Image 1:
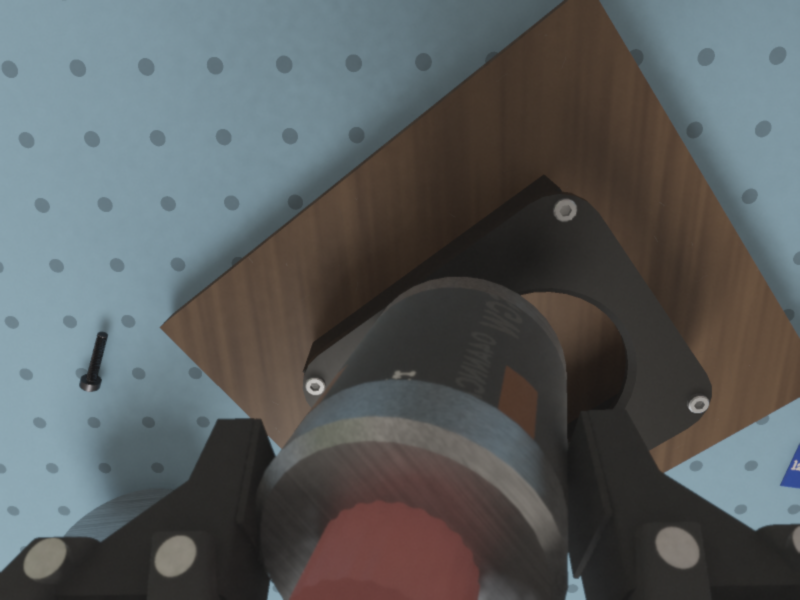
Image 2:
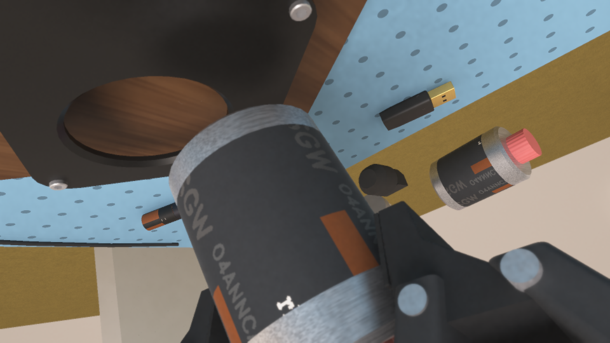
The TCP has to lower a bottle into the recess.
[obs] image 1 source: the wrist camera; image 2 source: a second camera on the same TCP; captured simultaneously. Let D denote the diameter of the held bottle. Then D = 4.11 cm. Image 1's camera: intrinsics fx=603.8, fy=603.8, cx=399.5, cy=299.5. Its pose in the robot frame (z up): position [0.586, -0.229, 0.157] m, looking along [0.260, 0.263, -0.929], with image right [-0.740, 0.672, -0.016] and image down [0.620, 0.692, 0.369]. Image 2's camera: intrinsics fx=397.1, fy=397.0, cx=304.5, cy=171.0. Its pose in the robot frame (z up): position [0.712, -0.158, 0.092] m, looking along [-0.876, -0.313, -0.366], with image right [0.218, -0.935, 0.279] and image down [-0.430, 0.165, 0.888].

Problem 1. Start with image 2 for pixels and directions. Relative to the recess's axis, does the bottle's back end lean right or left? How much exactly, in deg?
Right, 10.1°

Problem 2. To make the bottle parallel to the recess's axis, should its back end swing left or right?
Left

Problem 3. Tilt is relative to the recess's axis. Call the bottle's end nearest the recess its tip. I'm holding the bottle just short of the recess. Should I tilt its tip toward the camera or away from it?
Toward the camera.

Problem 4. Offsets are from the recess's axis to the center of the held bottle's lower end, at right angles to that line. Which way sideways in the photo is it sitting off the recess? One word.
right

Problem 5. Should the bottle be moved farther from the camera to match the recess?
Yes
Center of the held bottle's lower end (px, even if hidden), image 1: (464, 367)
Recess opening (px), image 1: (539, 378)
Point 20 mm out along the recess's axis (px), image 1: (558, 424)
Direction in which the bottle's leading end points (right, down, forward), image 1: [0.24, -0.35, 0.91]
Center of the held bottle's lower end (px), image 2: (244, 155)
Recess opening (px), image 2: (153, 129)
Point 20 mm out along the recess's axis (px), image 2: (163, 194)
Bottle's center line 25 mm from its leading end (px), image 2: (285, 234)
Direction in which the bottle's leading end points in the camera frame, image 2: [-0.46, -0.77, 0.45]
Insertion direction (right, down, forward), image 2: [-0.28, -0.89, 0.37]
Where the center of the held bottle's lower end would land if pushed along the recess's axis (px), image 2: (231, 106)
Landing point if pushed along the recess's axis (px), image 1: (458, 334)

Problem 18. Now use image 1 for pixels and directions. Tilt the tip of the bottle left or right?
Left

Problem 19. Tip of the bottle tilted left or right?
Right

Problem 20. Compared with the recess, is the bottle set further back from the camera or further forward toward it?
Further forward
